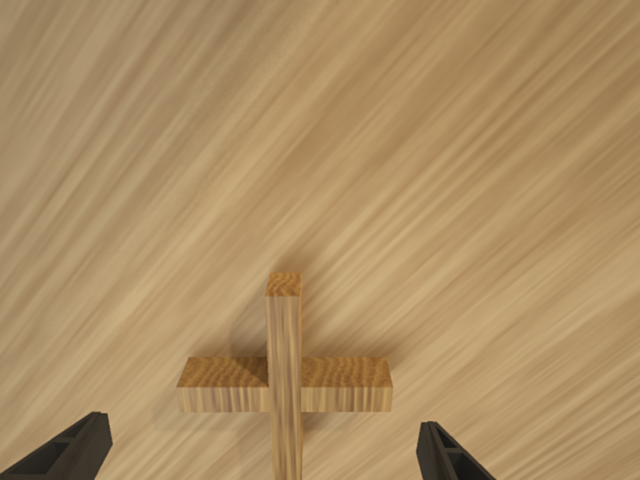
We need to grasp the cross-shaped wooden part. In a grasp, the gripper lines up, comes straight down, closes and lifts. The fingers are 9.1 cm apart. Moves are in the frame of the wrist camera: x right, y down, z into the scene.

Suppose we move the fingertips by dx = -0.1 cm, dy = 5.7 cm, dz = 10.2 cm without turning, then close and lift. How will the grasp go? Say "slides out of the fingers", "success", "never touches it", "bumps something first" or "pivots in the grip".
success

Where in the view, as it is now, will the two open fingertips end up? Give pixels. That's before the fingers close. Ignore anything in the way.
(201, 453) and (372, 457)

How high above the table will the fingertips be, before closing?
0.7 cm

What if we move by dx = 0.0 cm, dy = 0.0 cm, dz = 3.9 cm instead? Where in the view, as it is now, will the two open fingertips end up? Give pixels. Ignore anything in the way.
(160, 383) and (395, 390)

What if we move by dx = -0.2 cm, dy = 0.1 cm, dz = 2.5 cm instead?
(139, 399) and (395, 407)

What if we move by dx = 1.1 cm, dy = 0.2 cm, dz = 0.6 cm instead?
(156, 425) and (449, 433)

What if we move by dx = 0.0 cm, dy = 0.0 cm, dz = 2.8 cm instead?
(149, 392) and (400, 400)

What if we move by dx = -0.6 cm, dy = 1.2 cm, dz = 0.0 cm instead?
(90, 469) and (397, 476)

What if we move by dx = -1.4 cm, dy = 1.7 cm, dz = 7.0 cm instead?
(154, 399) and (353, 405)

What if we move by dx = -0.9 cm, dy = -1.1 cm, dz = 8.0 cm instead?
(172, 332) and (361, 339)
